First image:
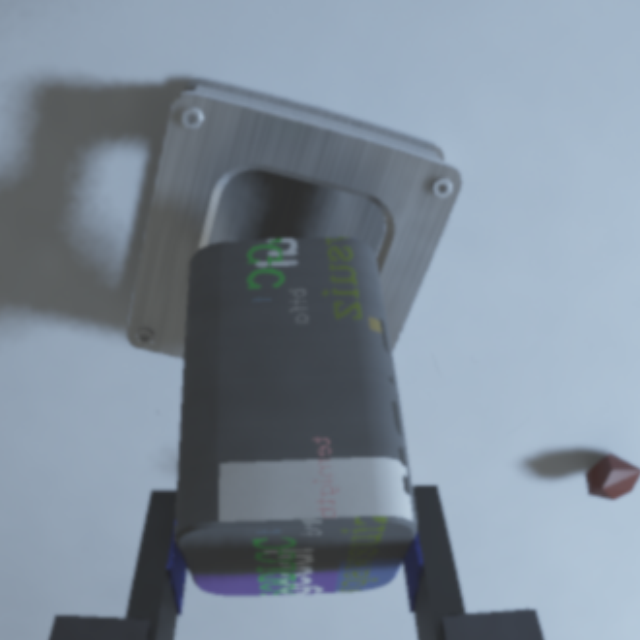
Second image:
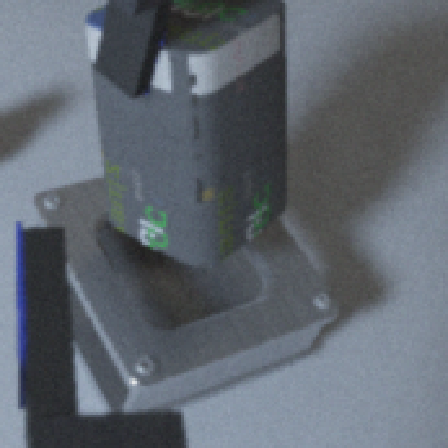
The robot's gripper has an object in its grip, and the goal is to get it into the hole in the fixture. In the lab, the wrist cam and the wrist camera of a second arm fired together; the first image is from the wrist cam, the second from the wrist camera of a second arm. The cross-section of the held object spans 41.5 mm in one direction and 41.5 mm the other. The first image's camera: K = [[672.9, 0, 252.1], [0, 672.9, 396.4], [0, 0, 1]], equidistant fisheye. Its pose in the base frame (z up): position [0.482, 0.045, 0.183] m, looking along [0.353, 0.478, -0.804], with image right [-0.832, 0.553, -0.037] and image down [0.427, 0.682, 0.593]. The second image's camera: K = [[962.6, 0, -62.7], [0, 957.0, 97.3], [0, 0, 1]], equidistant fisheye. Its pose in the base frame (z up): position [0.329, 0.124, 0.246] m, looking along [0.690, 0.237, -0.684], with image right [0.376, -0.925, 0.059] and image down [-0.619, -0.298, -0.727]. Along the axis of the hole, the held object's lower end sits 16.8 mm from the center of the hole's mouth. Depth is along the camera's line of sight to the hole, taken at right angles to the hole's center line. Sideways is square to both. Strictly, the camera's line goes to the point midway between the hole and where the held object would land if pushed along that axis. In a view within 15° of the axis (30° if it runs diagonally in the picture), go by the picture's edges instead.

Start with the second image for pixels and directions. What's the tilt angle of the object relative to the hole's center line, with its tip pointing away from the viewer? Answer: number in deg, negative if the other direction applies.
-8

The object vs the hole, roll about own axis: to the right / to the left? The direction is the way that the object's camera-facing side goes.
Right

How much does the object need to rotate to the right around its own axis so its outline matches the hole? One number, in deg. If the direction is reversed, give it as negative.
-17

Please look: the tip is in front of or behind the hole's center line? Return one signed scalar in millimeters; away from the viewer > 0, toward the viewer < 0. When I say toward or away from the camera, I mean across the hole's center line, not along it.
2

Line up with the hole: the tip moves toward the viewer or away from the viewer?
Toward
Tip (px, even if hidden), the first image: (283, 300)
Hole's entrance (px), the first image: (290, 262)
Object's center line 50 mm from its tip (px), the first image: (293, 495)
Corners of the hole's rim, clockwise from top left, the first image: (228, 163), (396, 209), (343, 349), (191, 312)
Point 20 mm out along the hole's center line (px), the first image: (291, 298)
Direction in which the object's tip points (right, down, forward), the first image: [-0.01, -0.84, 0.54]
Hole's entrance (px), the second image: (184, 255)
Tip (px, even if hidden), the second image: (197, 212)
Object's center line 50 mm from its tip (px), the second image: (189, 57)
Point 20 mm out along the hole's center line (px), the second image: (201, 212)
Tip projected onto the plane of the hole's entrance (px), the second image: (183, 248)
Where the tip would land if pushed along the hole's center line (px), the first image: (283, 269)
